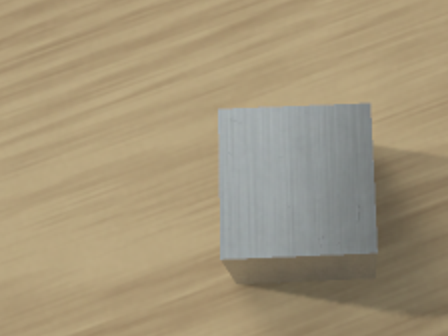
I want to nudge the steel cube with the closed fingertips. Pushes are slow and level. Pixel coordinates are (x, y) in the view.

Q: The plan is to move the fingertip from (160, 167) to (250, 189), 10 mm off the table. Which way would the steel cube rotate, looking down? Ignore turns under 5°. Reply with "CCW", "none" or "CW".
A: none

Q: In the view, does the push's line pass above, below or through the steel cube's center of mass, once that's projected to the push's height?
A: Through it

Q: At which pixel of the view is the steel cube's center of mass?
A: (300, 197)
